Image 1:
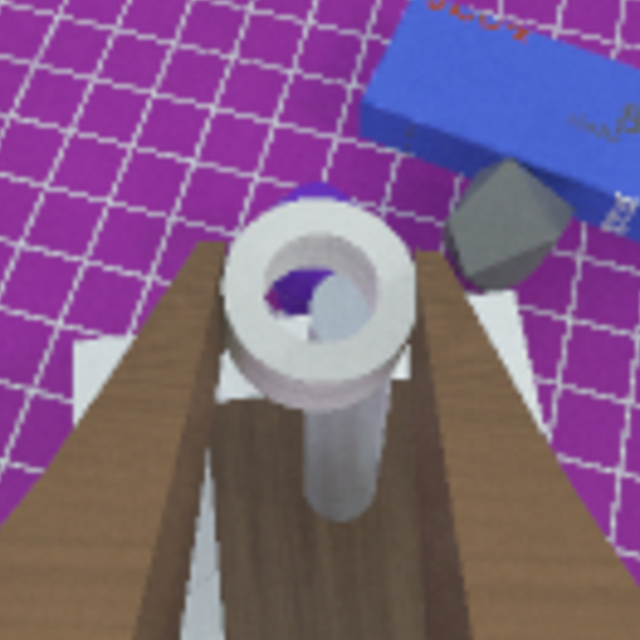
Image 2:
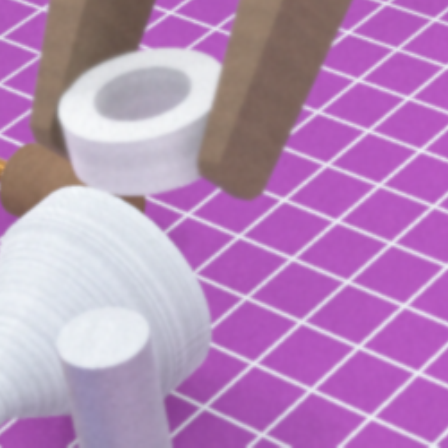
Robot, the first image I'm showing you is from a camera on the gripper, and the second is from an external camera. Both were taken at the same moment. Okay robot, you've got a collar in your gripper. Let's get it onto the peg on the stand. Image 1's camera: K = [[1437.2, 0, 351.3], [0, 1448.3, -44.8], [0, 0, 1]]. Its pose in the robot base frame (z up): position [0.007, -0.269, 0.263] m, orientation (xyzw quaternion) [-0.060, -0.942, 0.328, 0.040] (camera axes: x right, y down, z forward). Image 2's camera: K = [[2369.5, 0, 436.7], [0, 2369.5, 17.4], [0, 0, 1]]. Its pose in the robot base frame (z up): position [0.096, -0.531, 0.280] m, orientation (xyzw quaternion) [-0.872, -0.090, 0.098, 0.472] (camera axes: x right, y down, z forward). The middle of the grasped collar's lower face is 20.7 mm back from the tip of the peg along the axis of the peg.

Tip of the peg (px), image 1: (355, 311)
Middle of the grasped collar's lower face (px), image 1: (314, 319)
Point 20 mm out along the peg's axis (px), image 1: (362, 229)
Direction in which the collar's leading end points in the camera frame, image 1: [-0.11, 0.62, 0.78]
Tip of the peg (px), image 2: (102, 337)
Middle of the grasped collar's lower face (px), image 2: (156, 148)
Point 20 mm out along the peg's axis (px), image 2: (74, 198)
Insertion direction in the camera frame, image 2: [0.09, 0.84, 0.54]
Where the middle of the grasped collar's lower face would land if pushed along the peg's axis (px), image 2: (182, 289)
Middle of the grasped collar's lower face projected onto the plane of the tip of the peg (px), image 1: (311, 398)

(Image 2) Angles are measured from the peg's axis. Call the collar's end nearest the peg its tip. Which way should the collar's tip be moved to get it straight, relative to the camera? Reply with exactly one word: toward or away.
away

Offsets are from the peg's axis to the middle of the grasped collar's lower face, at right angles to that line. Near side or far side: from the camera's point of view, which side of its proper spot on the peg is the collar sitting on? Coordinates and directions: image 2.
Far side

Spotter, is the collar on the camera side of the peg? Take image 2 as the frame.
No

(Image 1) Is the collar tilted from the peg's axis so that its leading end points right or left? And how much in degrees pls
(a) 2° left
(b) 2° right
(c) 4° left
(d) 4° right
c

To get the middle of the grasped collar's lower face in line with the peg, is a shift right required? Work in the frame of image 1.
Yes

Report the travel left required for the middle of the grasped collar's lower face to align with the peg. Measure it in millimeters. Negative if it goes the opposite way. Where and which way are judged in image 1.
-4.3
